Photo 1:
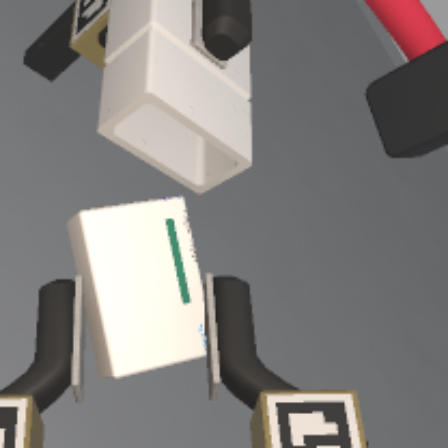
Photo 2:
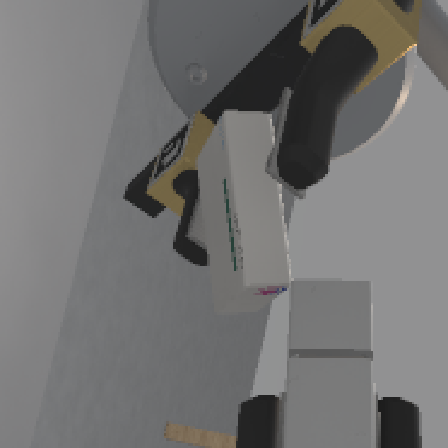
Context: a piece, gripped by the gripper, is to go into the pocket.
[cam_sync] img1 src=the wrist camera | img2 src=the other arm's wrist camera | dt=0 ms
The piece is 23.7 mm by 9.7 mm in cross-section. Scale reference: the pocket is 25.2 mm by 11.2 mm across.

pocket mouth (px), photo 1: (176, 147)
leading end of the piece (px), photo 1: (124, 207)
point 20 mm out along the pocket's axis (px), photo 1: (173, 235)
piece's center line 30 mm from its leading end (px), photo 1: (154, 348)
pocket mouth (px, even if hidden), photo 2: (330, 329)
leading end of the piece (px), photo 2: (251, 301)
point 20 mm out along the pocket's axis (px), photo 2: (332, 253)
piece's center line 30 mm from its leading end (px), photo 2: (233, 154)
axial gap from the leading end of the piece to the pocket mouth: 5.9 mm
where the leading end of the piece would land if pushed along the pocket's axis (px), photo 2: (249, 324)
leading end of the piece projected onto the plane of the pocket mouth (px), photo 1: (126, 184)
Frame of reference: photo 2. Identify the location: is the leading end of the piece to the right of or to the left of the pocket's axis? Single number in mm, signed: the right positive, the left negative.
-16.1
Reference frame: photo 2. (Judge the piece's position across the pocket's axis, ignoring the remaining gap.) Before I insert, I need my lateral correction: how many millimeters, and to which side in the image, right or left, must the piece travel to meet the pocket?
16.1 mm, right
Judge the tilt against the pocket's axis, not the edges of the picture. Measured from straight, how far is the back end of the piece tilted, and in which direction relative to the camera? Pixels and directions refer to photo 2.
28°, toward the camera
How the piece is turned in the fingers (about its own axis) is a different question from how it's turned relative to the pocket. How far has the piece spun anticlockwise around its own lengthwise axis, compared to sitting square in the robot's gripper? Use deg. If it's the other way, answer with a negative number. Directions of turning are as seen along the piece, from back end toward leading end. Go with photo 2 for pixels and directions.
-24
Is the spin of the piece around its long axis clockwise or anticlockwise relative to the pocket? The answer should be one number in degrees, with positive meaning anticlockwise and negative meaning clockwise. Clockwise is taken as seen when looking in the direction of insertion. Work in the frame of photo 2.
+21
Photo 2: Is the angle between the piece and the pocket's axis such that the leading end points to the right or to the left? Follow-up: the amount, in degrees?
right, 10°
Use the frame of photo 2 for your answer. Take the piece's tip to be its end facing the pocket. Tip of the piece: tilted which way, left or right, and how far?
10° to the right
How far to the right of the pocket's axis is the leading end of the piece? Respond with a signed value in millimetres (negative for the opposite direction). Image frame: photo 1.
-9.7
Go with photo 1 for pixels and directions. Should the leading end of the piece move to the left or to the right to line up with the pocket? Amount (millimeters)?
right, 9.7 mm
